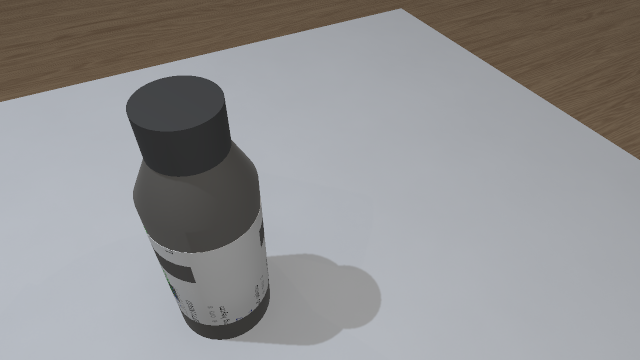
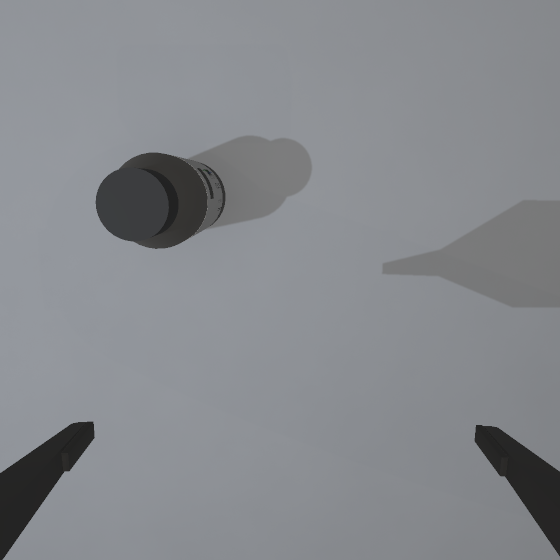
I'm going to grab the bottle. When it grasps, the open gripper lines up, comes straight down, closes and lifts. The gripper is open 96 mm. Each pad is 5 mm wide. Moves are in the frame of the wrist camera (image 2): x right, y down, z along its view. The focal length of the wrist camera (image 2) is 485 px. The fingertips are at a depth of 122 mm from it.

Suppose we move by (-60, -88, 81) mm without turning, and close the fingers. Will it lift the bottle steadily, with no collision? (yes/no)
no
